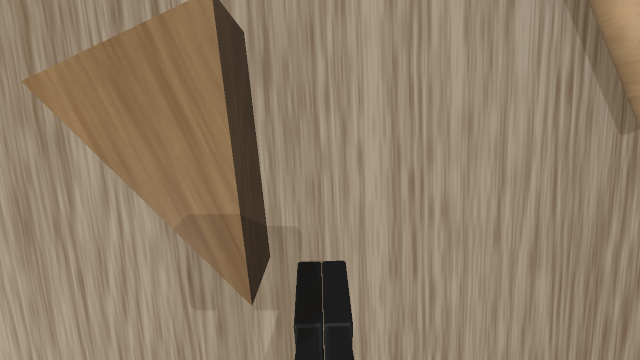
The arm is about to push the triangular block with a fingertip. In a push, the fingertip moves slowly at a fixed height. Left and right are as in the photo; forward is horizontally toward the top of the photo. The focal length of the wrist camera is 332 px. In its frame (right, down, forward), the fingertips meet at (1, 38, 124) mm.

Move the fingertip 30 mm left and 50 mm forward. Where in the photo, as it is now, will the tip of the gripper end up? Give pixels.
(235, 147)

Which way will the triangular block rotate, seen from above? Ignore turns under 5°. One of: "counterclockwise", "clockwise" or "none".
none
